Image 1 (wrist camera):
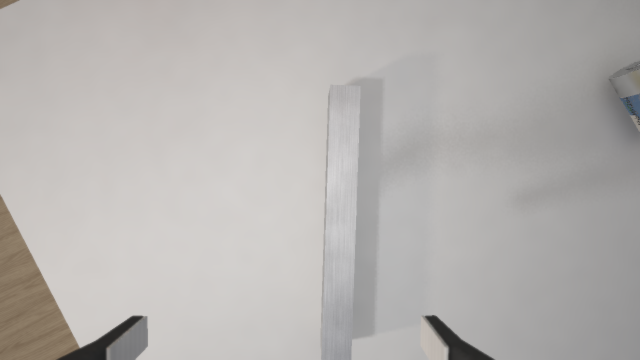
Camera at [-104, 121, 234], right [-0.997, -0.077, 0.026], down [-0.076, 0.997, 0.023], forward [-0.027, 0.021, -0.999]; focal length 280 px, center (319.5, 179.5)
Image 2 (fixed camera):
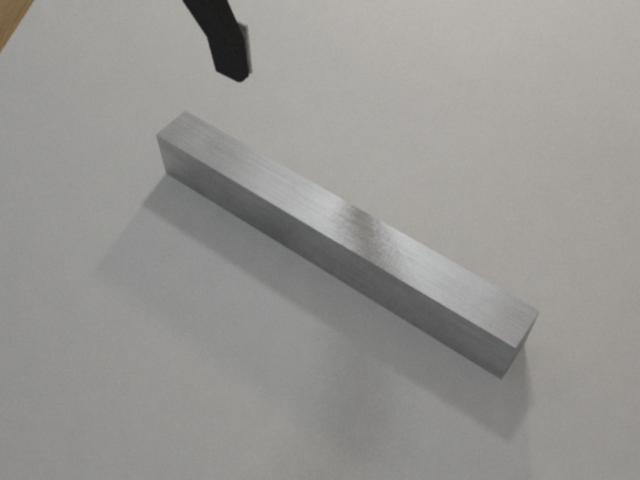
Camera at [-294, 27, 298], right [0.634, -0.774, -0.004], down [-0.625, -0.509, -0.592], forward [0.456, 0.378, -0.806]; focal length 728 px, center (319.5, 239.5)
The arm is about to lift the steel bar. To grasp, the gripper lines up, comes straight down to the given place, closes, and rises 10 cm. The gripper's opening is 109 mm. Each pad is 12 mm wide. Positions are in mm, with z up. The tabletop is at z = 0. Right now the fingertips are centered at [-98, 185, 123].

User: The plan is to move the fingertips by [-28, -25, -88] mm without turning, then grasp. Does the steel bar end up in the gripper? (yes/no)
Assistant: no

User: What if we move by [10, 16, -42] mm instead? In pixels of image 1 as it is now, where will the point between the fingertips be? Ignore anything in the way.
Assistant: [273, 315]

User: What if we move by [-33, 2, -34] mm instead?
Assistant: [355, 302]
